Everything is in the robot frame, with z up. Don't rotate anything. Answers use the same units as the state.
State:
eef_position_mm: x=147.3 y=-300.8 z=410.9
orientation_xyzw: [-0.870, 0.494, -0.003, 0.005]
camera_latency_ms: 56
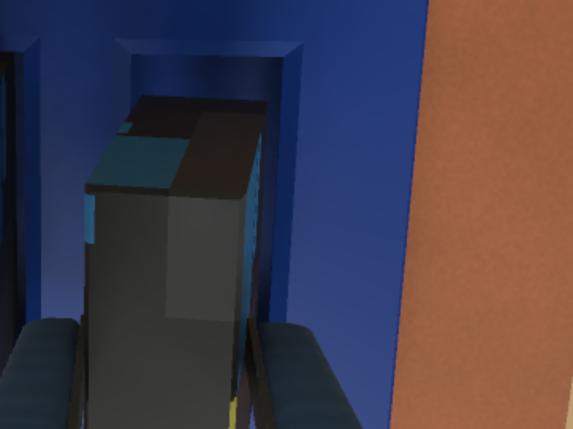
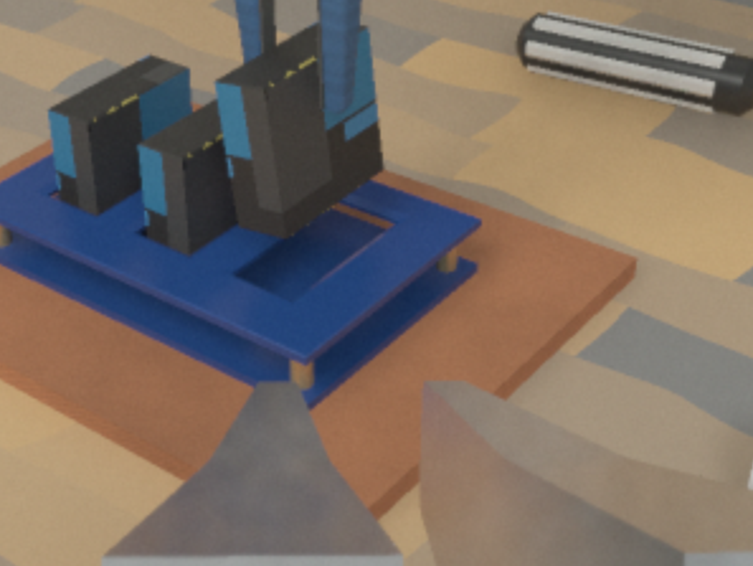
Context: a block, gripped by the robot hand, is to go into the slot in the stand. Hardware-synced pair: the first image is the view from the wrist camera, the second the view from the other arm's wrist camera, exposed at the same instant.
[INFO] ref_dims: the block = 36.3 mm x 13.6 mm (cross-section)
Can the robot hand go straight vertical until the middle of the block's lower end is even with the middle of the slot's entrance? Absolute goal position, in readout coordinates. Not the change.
x=147.3 y=-300.8 z=399.6
